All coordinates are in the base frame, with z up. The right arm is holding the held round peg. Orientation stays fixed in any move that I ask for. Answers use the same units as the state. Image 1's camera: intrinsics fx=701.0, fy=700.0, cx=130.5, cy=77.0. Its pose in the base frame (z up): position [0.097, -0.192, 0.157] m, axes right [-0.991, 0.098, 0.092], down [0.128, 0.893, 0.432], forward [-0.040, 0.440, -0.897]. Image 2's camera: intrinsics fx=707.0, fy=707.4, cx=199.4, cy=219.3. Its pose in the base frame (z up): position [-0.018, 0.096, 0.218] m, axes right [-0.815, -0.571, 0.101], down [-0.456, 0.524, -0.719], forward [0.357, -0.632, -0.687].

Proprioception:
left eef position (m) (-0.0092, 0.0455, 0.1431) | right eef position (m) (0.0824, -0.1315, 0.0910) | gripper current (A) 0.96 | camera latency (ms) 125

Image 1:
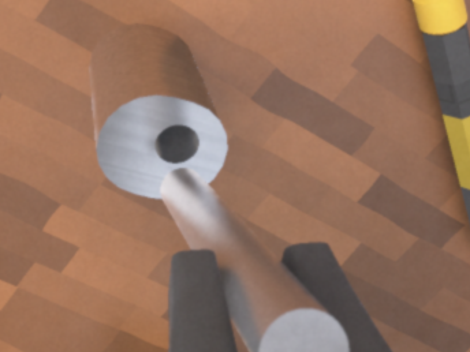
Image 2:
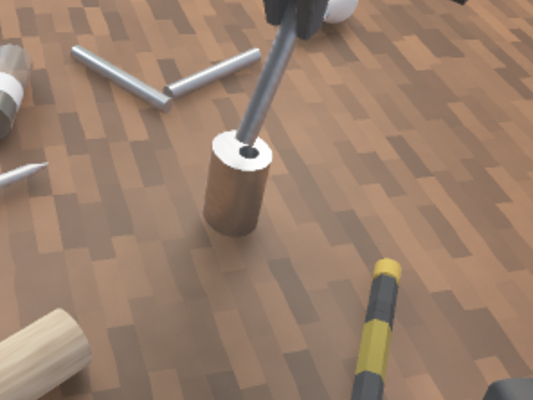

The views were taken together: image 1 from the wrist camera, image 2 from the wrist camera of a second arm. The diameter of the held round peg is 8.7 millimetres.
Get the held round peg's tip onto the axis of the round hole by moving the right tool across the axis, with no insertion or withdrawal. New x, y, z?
(0.0819, -0.1366, 0.0910)
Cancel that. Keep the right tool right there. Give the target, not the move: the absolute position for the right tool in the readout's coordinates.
(0.0824, -0.1315, 0.0910)
